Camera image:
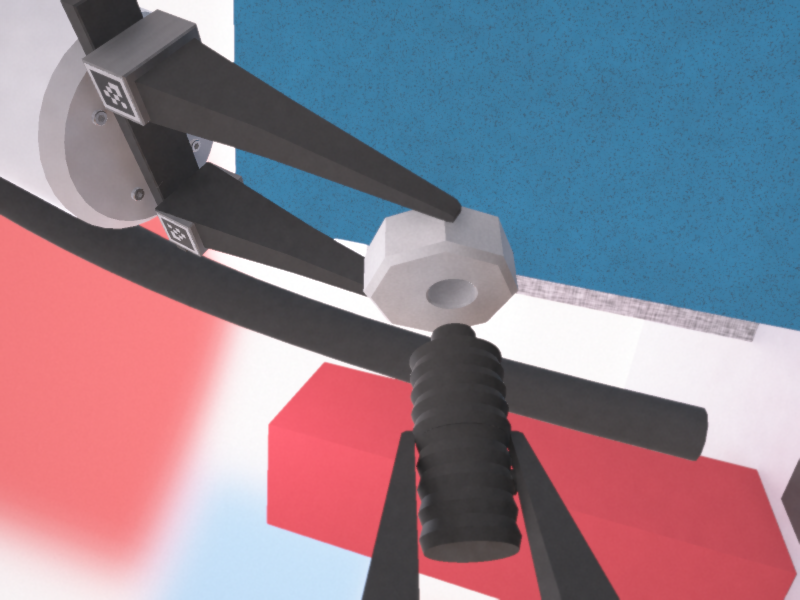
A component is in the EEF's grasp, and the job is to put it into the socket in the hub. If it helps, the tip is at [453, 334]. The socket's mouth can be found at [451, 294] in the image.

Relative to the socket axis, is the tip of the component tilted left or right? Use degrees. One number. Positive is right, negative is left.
-1
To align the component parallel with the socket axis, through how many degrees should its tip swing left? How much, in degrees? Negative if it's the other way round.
-1
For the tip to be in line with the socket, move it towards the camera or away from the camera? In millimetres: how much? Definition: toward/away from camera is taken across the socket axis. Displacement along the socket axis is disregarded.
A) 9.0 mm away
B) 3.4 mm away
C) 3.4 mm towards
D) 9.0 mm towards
D
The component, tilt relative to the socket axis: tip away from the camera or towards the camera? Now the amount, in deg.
0°
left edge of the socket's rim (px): [428, 296]
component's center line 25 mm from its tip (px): [459, 414]
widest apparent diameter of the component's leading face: 43 px
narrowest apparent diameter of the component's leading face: 22 px
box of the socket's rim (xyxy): [428, 280, 475, 307]
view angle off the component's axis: 59°
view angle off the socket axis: 55°
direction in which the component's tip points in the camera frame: [-0.02, -0.82, 0.57]
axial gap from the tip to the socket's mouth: 7.9 mm
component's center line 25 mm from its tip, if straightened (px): [458, 414]
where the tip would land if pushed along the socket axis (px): [451, 312]
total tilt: 1°
